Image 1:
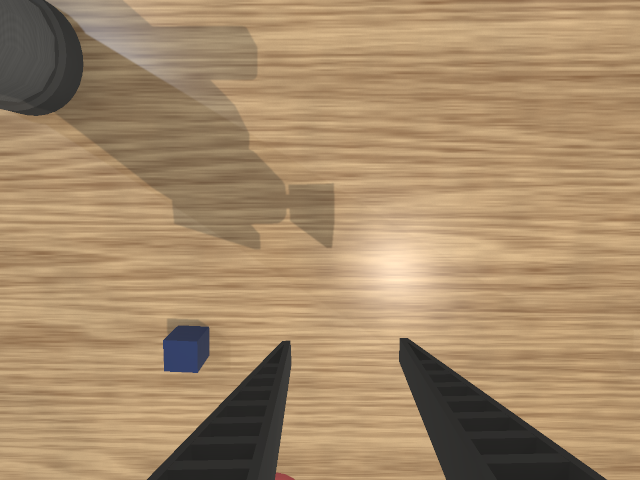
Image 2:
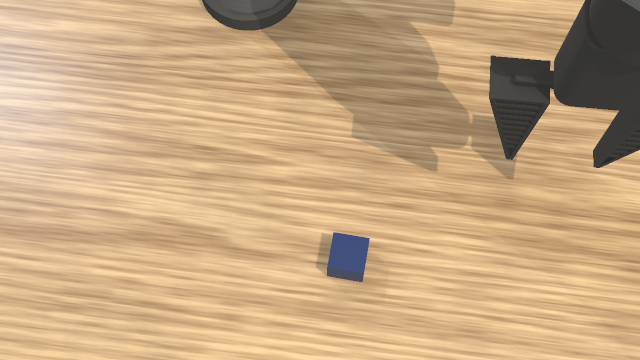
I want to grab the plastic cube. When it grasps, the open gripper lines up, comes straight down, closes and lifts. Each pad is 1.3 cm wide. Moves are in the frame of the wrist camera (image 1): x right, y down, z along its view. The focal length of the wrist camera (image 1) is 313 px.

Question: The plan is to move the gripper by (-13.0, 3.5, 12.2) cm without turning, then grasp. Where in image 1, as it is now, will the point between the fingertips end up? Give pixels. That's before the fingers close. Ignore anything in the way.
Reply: (188, 342)

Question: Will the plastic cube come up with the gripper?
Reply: Yes.
